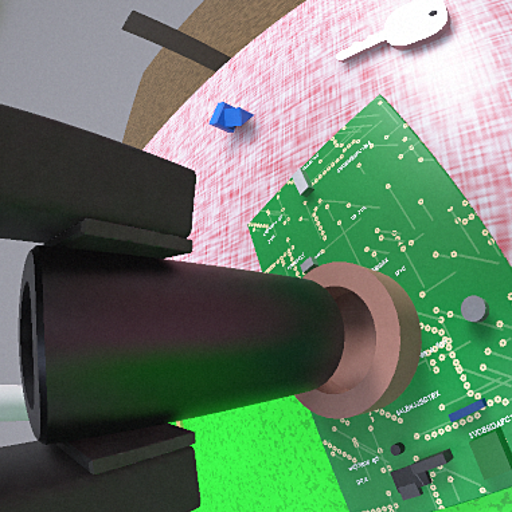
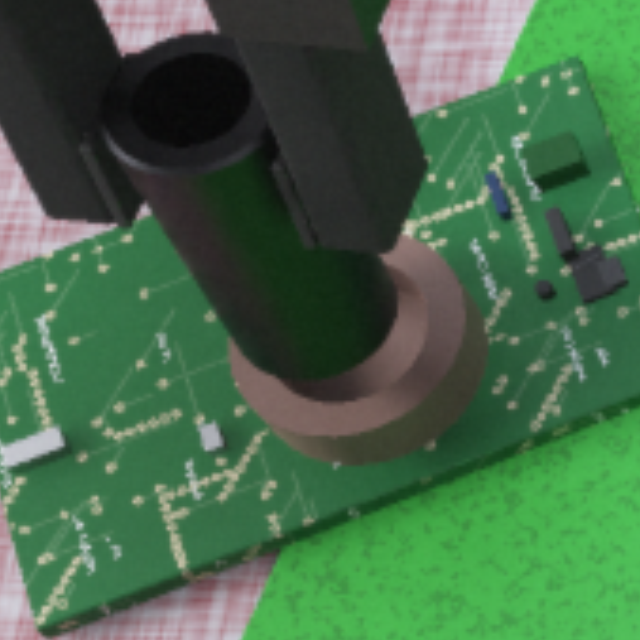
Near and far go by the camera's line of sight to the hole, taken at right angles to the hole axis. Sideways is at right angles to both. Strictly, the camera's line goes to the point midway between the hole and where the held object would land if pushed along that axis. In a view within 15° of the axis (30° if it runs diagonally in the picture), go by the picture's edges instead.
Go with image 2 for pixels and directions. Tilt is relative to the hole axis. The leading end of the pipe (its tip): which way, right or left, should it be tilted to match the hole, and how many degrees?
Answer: Right, 6.0°
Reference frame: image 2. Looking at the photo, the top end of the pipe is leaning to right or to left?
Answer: right
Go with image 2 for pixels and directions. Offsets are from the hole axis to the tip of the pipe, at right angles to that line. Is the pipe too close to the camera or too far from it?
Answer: Too close
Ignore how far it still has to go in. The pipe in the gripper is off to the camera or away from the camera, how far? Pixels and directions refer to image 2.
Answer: To the camera, 0.8 mm.
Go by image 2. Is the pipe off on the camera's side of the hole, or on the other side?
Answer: the camera's side
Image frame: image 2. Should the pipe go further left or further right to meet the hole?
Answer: right
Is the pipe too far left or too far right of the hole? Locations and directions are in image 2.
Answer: left
